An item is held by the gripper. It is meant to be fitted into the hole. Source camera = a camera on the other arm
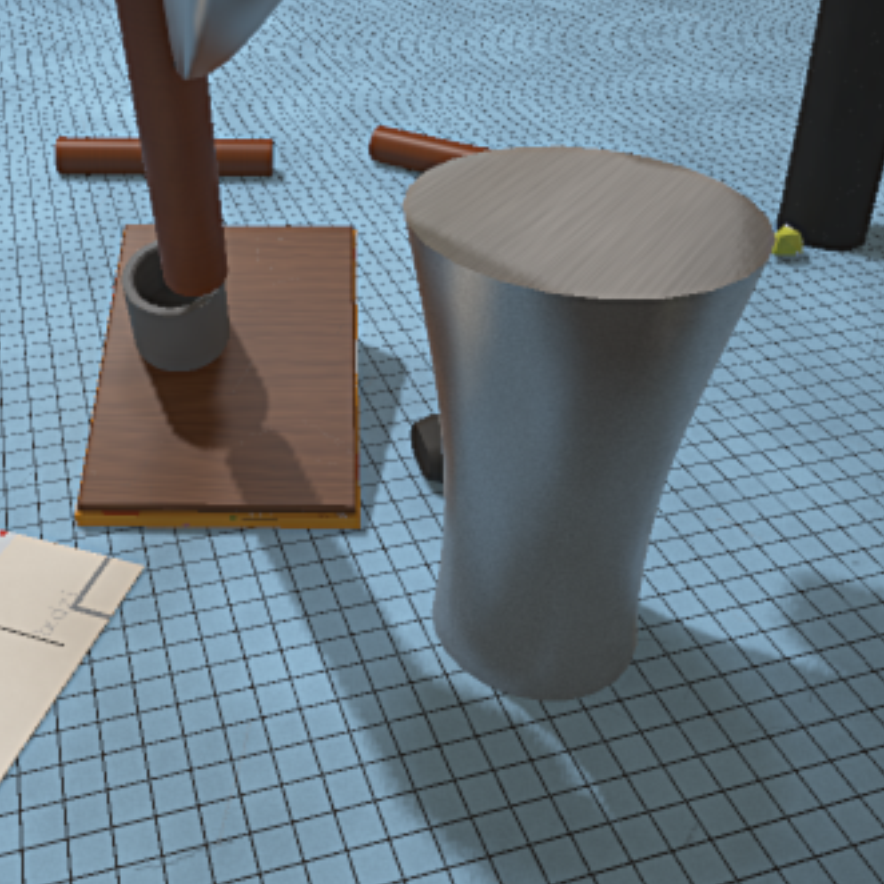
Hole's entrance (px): (172, 274)
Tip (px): (195, 271)
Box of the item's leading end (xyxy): [163, 247, 227, 296]
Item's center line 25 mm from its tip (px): (187, 215)
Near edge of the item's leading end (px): (199, 296)
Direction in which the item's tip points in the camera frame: [0.00, 0.65, 0.76]
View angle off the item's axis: 40°
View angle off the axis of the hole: 40°
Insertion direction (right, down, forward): [0.00, 0.65, 0.76]
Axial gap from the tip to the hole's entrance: 10.8 mm
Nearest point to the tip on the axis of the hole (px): (169, 252)
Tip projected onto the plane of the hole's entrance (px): (198, 293)
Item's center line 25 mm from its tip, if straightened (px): (187, 215)
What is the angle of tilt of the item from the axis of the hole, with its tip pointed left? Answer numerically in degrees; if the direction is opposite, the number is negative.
0
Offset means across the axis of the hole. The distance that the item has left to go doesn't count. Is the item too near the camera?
Yes
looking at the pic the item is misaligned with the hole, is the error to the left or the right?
to the right
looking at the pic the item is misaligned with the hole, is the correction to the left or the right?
to the left
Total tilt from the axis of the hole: 0°
